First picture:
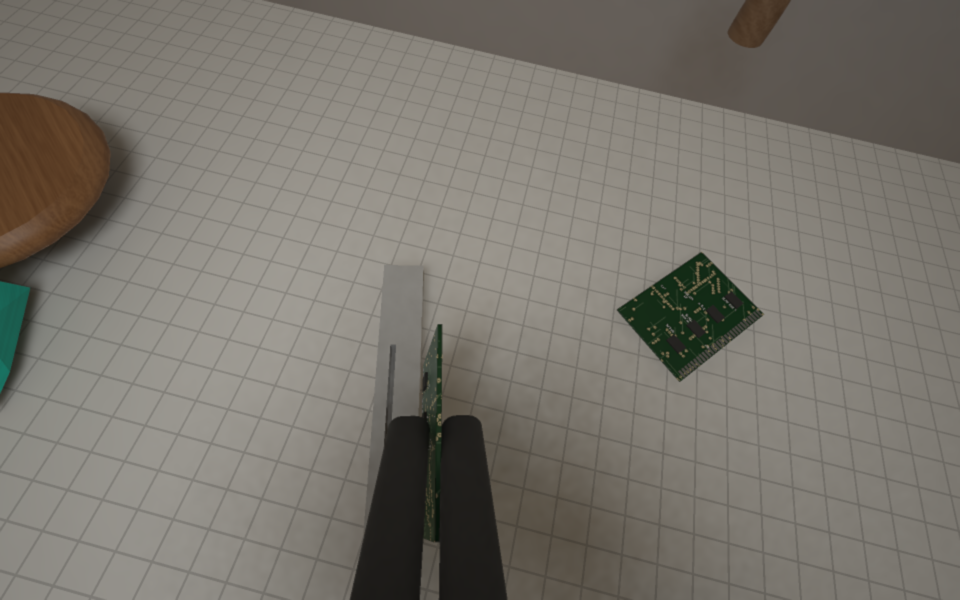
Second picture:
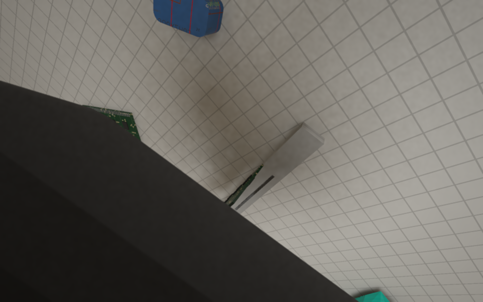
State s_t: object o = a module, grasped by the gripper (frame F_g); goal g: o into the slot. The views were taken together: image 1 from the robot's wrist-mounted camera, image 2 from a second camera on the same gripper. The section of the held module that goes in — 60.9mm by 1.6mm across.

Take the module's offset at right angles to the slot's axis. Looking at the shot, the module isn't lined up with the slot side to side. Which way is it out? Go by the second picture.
Left
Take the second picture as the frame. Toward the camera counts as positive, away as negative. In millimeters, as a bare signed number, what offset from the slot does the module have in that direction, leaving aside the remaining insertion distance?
15.1
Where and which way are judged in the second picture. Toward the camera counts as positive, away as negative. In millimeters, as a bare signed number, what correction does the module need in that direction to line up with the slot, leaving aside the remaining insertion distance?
-15.1
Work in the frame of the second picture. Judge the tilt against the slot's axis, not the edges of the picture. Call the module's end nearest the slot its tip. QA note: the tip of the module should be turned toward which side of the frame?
Left
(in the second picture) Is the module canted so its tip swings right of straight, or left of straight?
Right
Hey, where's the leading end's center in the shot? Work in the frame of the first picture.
(423, 443)
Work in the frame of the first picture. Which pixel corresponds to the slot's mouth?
(388, 416)
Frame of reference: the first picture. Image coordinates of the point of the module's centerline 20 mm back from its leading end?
(429, 434)
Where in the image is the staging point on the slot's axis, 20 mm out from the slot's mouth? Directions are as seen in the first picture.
(382, 406)
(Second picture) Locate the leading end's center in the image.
(241, 185)
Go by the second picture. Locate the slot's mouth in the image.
(252, 194)
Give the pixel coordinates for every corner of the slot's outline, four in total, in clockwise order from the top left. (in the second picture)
(234, 208), (272, 175), (274, 176), (236, 210)
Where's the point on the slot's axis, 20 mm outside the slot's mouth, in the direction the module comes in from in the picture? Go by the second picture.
(244, 211)
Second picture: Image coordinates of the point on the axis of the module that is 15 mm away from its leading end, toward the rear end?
(232, 197)
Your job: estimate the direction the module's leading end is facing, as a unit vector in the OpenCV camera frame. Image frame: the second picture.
[0.46, -0.45, 0.76]
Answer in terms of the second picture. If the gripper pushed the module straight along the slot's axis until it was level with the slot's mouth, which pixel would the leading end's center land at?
(246, 177)
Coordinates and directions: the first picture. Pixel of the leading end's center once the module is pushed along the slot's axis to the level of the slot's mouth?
(424, 447)
